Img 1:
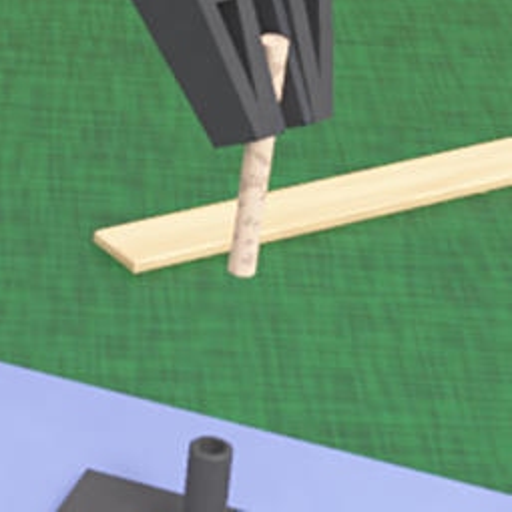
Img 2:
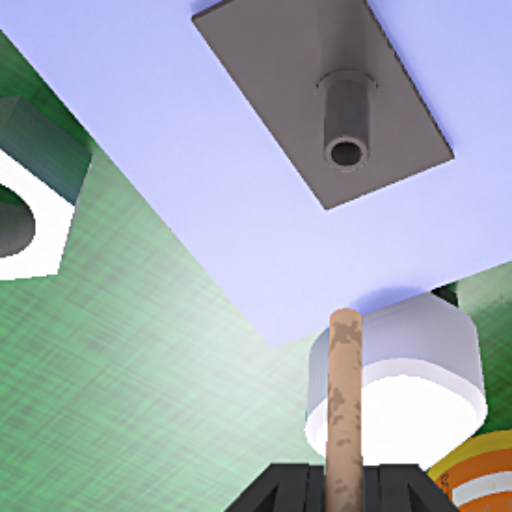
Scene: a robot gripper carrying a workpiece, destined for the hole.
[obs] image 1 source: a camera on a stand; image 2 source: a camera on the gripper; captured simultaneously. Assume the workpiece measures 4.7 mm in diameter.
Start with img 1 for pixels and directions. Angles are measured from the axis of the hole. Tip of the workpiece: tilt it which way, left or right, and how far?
2° to the right
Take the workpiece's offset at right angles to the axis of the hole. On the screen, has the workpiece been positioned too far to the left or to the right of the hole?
It has been positioned too far to the right.
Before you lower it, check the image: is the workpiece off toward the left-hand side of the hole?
No
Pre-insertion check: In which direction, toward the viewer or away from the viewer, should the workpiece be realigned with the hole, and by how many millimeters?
Away from the viewer, 1.5 mm
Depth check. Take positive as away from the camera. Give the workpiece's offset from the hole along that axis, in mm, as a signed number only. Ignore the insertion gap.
-1.5
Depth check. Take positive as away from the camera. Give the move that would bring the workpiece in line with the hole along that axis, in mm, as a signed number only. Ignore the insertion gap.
+1.5
